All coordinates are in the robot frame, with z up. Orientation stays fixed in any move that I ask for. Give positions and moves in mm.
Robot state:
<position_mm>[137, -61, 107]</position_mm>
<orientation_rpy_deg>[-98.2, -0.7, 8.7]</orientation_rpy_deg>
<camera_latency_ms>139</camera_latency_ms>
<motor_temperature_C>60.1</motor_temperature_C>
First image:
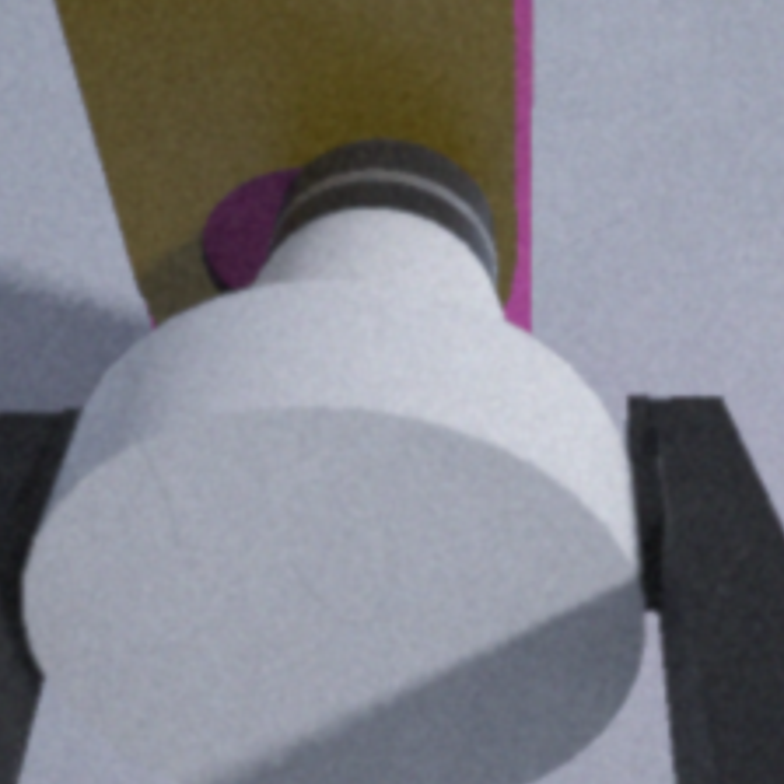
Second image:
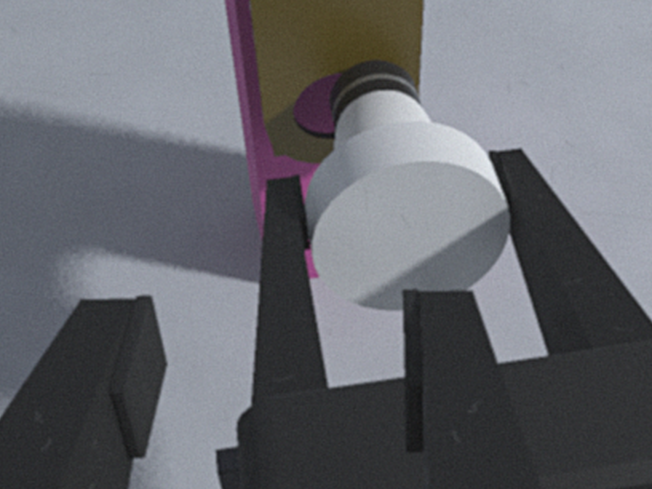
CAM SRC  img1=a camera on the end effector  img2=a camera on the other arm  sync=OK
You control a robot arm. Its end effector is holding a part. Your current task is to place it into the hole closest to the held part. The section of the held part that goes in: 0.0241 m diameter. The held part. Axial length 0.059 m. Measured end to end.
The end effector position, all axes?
[137, -61, 107]
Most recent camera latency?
139 ms
